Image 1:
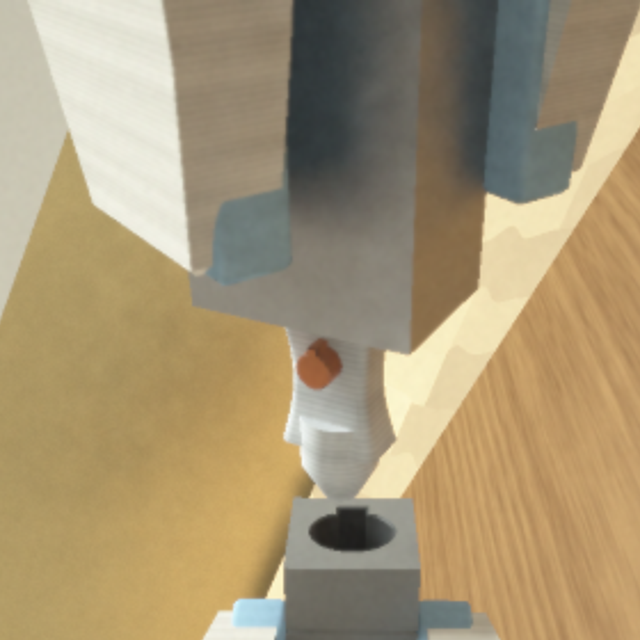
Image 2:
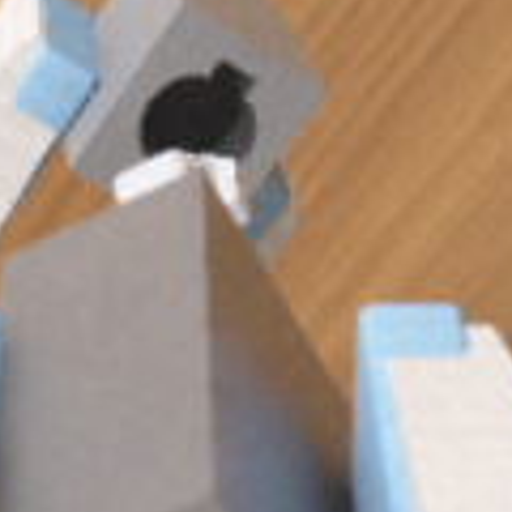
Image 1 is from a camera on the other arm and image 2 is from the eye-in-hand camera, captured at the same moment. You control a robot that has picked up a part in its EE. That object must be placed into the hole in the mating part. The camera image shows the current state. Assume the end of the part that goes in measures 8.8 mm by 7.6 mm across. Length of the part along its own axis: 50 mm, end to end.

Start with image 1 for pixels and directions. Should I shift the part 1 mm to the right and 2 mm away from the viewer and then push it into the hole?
Not yet. Tilt the part's tail end 10 degrees away from the viewer, pivoting on its leading end. Twist it 28 degrees anticlockwise, as seen from its tail end. Then make that move, and slide it straight in.
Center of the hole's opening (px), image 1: (352, 530)
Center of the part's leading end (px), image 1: (341, 490)
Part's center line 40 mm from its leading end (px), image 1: (331, 39)
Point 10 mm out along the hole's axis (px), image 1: (352, 442)
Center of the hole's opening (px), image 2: (197, 130)
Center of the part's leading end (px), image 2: (178, 173)
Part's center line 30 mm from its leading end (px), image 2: (179, 428)
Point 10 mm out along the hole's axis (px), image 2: (214, 178)
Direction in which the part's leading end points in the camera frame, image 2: [0.03, -0.49, 0.87]
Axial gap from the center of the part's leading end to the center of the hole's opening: 6 mm
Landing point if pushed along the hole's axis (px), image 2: (169, 146)
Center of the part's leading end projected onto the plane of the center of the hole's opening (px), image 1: (341, 540)
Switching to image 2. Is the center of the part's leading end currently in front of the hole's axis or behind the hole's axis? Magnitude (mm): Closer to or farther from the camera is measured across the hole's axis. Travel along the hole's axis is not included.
Behind, 1 mm
